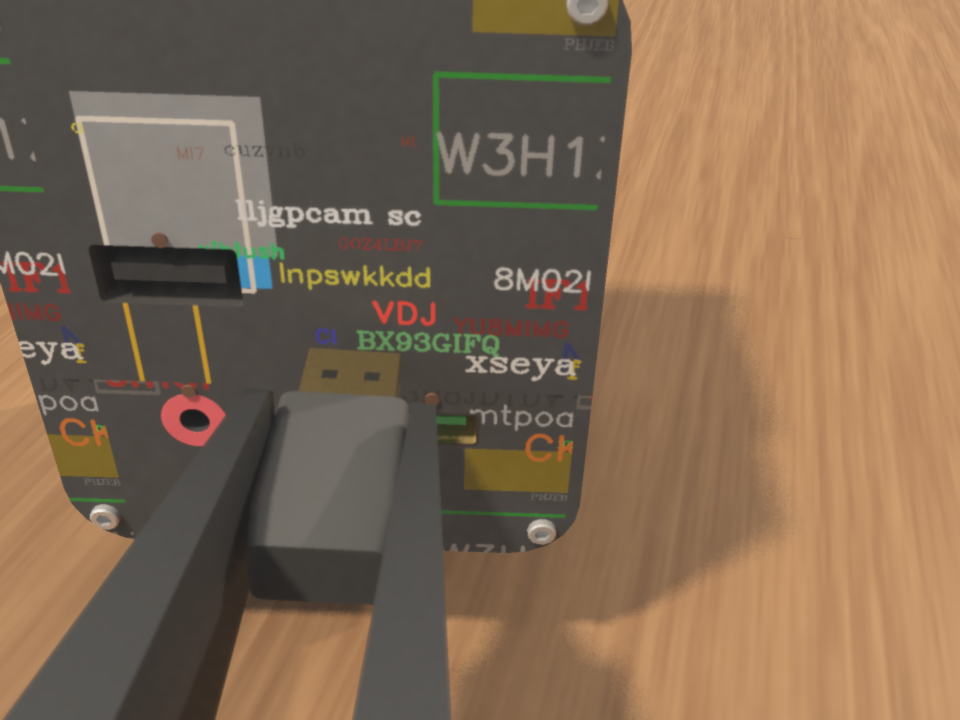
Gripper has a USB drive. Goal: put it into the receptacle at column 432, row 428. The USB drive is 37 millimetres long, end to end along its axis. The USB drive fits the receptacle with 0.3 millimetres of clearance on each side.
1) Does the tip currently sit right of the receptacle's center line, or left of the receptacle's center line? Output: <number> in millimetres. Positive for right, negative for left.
-12

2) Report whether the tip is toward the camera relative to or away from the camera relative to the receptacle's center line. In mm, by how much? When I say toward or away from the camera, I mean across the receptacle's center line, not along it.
toward, 12 mm

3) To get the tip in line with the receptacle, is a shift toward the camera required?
no

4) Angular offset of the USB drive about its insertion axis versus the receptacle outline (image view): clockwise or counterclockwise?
clockwise

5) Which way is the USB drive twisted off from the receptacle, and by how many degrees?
Clockwise, 3°

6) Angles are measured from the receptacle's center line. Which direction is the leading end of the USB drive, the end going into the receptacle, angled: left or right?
left

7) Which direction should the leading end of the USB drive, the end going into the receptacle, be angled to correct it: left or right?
right
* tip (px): (355,363)
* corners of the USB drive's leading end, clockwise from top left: (309,346), (401,352), (400,380), (310,374)
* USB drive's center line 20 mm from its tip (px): (337,464)
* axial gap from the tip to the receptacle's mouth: 4 mm
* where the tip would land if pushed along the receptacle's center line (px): (359,345)
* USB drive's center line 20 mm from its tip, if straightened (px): (332,464)
